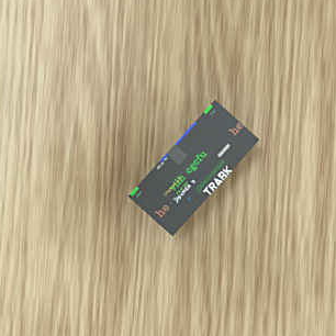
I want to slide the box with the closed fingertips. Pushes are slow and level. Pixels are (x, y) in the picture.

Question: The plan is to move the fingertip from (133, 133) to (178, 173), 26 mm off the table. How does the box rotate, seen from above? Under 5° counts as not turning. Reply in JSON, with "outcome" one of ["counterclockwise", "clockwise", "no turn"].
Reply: {"outcome": "counterclockwise"}
